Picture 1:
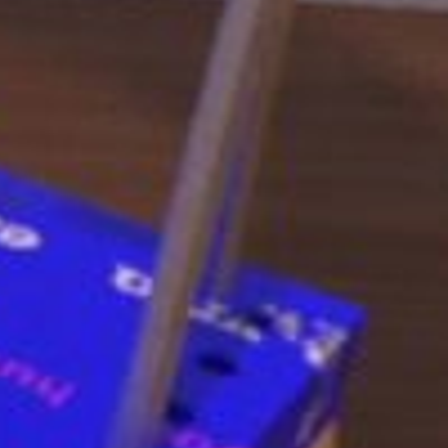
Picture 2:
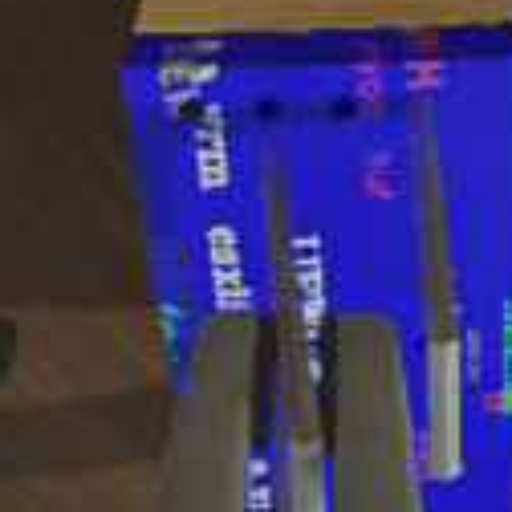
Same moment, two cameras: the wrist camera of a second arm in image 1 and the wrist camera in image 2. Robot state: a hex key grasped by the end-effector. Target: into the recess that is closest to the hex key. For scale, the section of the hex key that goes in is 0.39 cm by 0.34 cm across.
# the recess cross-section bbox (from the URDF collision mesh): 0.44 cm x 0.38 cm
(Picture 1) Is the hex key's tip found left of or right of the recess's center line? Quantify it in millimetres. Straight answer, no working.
2.7 mm left
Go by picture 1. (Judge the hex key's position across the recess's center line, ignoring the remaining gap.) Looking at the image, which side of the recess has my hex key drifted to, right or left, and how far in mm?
Left, 2.7 mm
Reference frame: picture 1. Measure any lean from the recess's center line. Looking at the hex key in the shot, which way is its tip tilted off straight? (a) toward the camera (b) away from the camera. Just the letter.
b
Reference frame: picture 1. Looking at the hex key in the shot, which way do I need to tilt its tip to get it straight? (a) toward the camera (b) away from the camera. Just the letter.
a
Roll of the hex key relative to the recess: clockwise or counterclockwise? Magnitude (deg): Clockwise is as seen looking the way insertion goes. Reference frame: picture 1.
Hard to tell from this view: probably between 23° clockwise and 14° counterclockwise. A closer look or another angle would help.
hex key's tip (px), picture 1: (207, 288)
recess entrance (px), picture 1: (218, 363)
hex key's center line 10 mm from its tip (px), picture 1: (229, 192)
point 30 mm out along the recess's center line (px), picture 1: (304, 62)
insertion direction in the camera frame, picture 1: [-0.30, 0.88, 0.38]
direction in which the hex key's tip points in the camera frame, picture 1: [-0.25, 0.83, 0.49]
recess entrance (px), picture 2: (267, 110)
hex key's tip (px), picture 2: (271, 149)
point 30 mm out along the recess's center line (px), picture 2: (250, 226)
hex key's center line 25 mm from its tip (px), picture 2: (282, 253)
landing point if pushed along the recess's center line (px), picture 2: (274, 125)
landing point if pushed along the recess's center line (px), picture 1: (188, 356)
